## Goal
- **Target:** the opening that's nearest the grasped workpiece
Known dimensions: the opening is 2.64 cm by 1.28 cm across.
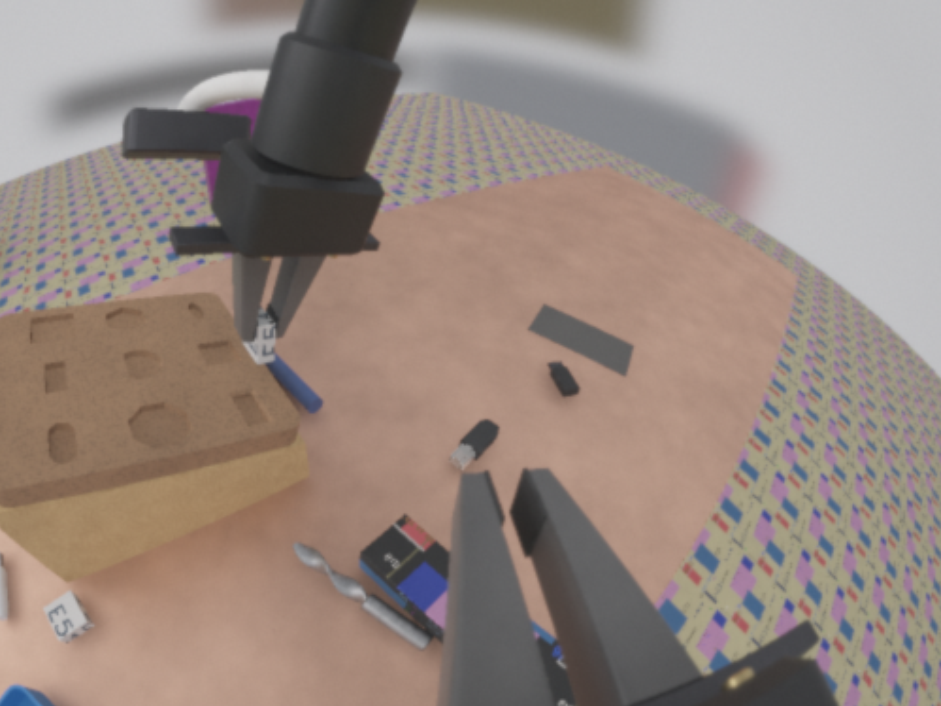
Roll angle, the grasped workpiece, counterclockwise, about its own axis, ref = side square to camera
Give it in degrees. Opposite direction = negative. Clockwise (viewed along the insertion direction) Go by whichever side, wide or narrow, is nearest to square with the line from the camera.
23.8
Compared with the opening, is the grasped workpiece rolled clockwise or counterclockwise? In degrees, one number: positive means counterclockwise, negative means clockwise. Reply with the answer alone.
0.0
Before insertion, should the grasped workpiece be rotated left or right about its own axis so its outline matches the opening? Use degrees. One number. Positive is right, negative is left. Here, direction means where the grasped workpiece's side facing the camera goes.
0.0
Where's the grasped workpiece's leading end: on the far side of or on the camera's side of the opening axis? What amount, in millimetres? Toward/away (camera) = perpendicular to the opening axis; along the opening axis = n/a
Far side, 9.4 mm
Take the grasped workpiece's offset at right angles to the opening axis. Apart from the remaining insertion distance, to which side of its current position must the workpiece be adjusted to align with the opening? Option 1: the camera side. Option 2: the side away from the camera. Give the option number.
1
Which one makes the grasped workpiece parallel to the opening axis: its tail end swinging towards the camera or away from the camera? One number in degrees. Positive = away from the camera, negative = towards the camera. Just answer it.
1.5
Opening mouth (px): (250, 406)
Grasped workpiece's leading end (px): (257, 351)
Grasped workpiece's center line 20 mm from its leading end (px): (258, 321)
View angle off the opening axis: 48.1°
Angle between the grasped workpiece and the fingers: 11.8°
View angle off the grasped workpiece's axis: 54.0°
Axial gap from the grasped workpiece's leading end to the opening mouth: 33.2 mm
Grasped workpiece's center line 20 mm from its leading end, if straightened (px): (262, 321)
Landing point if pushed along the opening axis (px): (250, 395)
